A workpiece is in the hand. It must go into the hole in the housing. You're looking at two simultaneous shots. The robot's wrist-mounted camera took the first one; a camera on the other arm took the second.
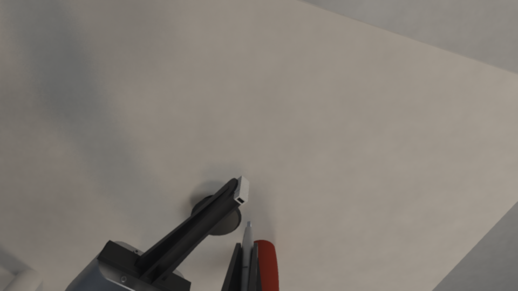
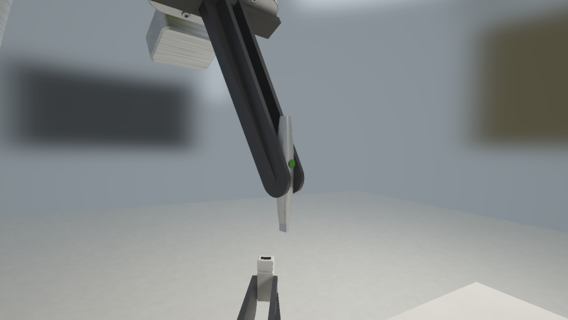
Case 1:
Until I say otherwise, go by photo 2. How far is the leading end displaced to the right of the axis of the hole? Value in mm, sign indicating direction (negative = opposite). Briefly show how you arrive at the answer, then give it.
Leading end at (284, 231), hole at (265, 258)
Gap along the axis ≈ 15.0 mm
Pushed straight in, it lands at (283, 258)
Its miss has a component of 17.9 px to the right
Scale that way ≈ 1.89 px/mm
Offset = 17.9 / 1.89 = 9.5 mm
Answer: 9.5
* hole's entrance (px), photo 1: (240, 200)
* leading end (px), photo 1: (249, 223)
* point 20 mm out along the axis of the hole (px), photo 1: (237, 222)
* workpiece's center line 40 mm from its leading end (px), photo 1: (245, 283)
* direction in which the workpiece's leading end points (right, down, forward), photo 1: [0.02, -0.50, 0.87]
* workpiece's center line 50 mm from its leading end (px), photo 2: (285, 134)
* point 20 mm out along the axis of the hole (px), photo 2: (266, 221)
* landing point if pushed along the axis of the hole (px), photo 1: (250, 207)
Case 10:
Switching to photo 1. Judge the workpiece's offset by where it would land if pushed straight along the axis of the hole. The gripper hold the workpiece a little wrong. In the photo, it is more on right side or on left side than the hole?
Right side
